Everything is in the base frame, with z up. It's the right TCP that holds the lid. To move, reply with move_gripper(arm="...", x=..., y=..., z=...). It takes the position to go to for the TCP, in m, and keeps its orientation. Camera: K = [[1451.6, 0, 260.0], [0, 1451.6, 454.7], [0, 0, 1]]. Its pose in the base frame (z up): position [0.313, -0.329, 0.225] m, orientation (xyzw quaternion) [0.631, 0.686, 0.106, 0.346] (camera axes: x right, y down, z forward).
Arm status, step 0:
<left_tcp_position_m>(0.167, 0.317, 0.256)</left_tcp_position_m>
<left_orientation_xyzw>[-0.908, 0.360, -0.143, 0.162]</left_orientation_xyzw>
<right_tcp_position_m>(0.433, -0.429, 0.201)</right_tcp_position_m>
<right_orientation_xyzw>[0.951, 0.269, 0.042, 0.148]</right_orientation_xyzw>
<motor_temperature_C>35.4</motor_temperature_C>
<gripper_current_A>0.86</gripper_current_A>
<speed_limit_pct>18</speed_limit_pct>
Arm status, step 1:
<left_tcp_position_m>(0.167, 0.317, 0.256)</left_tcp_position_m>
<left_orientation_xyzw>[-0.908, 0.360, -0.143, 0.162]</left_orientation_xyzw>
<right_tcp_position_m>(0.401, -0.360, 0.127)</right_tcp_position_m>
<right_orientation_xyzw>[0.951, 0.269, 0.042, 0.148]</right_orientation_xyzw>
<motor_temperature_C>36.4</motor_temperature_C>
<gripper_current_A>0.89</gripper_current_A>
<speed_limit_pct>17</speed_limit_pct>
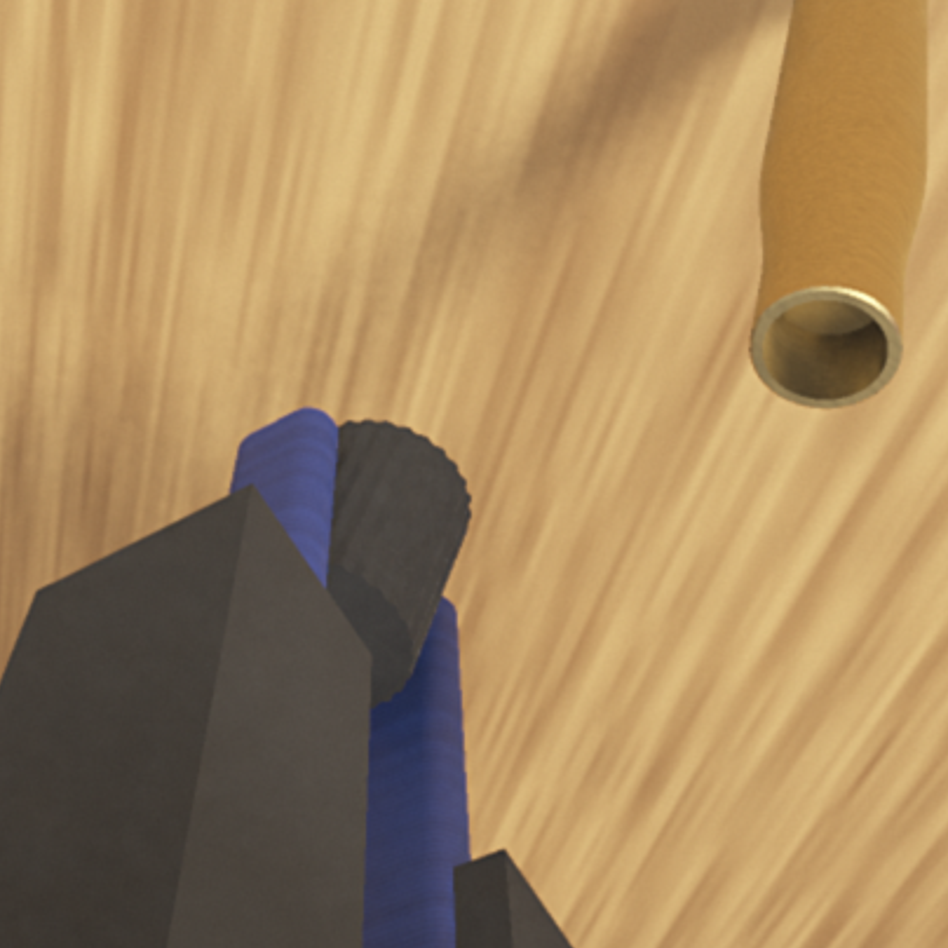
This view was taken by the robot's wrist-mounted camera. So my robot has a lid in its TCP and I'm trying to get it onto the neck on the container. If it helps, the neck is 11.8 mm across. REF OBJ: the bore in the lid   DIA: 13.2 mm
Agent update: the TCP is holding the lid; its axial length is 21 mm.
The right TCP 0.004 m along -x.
move_gripper(arm="right", x=0.397, y=-0.360, z=0.127)

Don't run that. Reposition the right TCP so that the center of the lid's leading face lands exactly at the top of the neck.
move_gripper(arm="right", x=0.381, y=-0.324, z=0.123)
